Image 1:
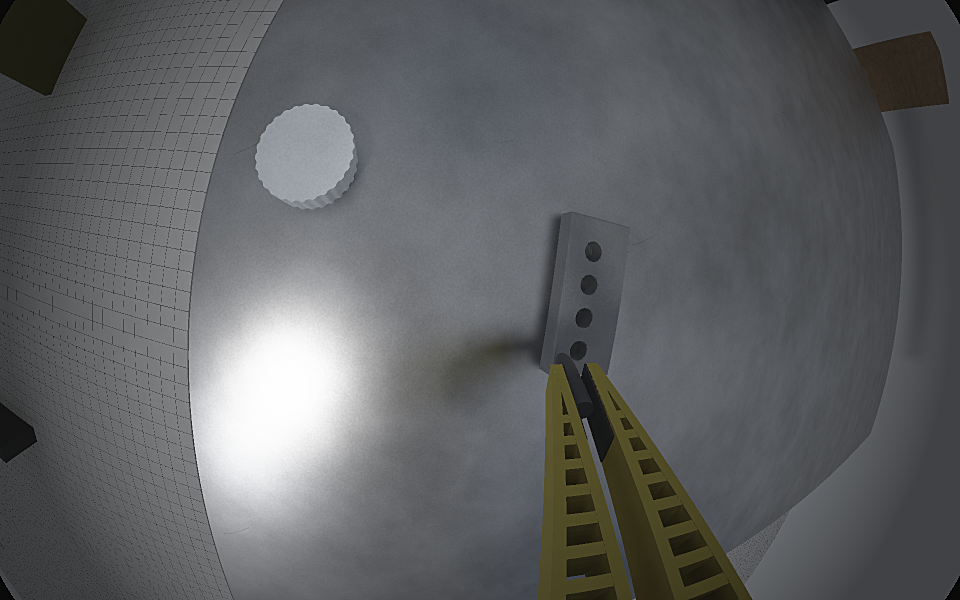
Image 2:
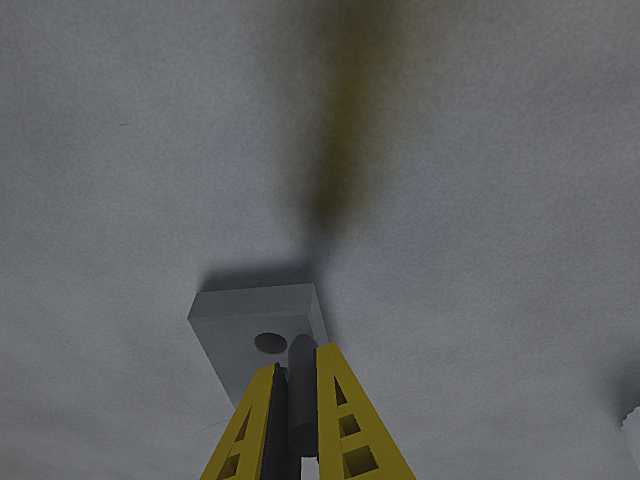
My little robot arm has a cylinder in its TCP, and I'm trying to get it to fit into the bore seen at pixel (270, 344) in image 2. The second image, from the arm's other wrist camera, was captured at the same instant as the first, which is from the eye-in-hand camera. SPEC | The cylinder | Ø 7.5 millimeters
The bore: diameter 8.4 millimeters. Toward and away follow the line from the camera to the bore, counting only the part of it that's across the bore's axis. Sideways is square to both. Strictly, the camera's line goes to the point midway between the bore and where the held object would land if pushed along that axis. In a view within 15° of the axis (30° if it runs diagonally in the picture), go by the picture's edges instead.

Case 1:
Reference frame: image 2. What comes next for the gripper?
Swing the cylinder's tail end 5° to the left and 21° away from the viewer, pivoting on its tip. Move the cylinder 7.8 mm to the left and 5.3 mm away from the viewer. Then slide it straight in.
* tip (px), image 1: [561, 357]
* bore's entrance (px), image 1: [578, 351]
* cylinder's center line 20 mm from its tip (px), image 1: [574, 388]
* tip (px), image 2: [303, 342]
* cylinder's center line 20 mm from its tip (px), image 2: [306, 395]
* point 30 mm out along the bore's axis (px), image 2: [247, 465]
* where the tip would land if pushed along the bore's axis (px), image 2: [304, 335]
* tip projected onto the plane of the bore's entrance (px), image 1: [559, 356]
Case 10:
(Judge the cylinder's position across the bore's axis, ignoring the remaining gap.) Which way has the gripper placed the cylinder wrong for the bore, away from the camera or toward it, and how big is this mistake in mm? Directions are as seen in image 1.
Toward the camera, 7.7 mm.
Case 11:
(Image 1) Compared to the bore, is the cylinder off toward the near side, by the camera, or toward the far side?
Toward the near side, 7.7 mm.
